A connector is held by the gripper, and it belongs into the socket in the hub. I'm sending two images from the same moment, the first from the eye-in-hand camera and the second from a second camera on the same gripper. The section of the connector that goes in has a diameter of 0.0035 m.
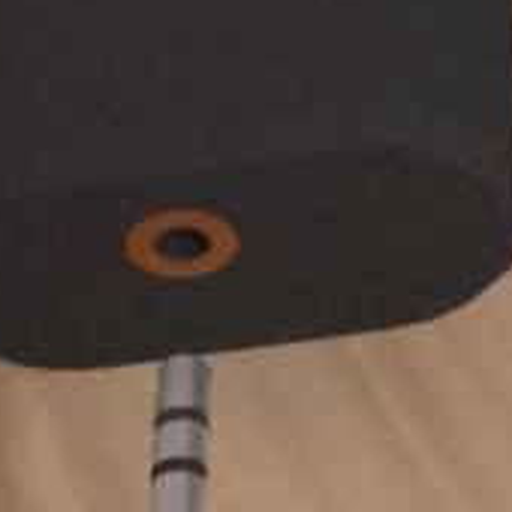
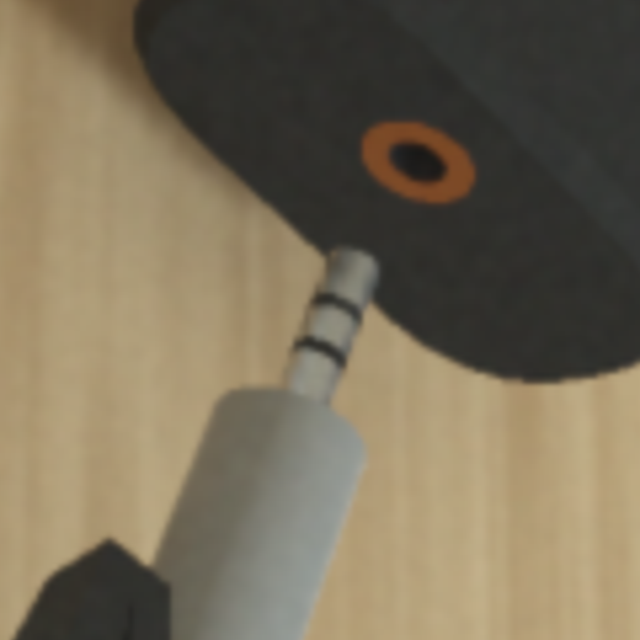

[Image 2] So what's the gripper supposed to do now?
Shift the connector 1.2 mm right and 1.9 mm toward the camera. Then push it straight in.

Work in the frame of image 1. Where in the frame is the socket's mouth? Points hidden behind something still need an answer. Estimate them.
(182, 243)

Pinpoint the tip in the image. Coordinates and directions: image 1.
(184, 364)

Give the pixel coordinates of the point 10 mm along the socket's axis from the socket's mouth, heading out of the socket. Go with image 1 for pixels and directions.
(174, 378)

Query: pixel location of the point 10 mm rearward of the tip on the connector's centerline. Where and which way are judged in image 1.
(177, 506)

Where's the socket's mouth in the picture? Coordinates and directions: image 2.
(417, 162)

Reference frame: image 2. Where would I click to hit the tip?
(355, 260)

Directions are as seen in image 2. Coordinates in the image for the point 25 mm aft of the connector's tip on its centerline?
(231, 588)

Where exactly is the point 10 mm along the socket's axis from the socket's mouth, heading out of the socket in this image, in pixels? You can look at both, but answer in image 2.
(367, 280)

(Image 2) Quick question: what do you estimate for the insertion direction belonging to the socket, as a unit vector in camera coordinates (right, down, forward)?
[0.31, -0.83, 0.47]

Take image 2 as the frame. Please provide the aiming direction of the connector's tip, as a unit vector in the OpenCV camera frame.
[0.27, -0.83, 0.49]

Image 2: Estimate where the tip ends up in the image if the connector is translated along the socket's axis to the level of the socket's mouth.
(393, 171)

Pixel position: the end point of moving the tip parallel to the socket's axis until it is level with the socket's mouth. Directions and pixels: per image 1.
(189, 263)
